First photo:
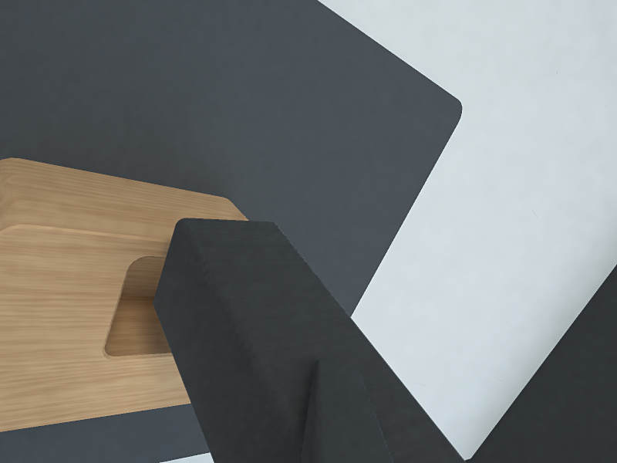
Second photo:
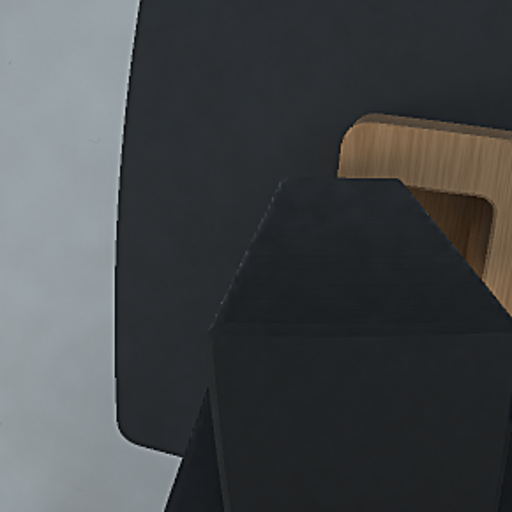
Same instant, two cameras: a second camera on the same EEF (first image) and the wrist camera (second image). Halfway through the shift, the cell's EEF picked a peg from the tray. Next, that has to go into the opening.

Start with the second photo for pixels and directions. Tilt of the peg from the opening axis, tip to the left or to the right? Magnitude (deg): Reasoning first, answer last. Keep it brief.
Tip at (341, 238)
50 mm back along its center line: (346, 290)
If it were straight, that would be at (323, 292)
The difference has a component of 22.9 px to the right
At about 4.09 px/mm, that's 22.9 / 4.09 = 5.6 mm
Its back end leans asin(5.6 / 50) = 6° that way, so its tip points to the left
Answer: Left, 6 deg
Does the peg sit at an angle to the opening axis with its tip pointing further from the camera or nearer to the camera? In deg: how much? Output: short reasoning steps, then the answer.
Tip at (341, 238)
50 mm back along its center line: (346, 290)
If it were straight, that would be at (323, 292)
The difference has a component of 3.6 px nearer to the camera
At about 3.81 px/mm, that's 3.6 / 3.81 = 0.9 mm
Its back end leans asin(0.9 / 50) = 1° that way, so its tip points further from the camera
Answer: Further, 1 deg
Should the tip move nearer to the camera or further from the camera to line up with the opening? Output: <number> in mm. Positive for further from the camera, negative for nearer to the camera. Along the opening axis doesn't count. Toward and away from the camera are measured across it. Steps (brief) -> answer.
The second photo: tip at (341, 238), opening at (420, 256)
The first photo: tip at (215, 262), opening at (176, 310)
Let g be the gap along the axis, d the offset away from the second photo's camera, and s the offset to the right in the second photo
s ≈ -26.7 mm
In the second photo it looks -9.8 mm out along the axis: 0.3 g + 0.93 d + 0.22 s = -9.8
In the first photo it looks -9.4 mm out along the axis: 0.68 g - 0.41 d + 0.61 s = -9.4
Solving: g = 6.3 mm, d = -6.3 mm
Answer: 6.3
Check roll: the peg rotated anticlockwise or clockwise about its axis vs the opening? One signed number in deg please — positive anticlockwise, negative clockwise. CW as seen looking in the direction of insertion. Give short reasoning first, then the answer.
Across its tip, its midline runs from (283, 237) to (398, 238)
Matched to the opening, that would run from (283, 232) to (398, 243)
So it's rolled about 6° anticlockwise
Answer: 6
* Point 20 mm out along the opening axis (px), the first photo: (193, 343)
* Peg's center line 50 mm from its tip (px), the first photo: (274, 363)
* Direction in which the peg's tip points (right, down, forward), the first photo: [-0.50, -0.57, 0.65]
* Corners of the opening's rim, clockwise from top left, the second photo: (360, 182), (496, 199), (474, 324), (346, 310)
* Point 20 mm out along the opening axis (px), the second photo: (423, 276)
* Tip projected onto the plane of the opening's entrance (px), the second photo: (342, 233)
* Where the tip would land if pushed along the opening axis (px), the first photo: (209, 253)
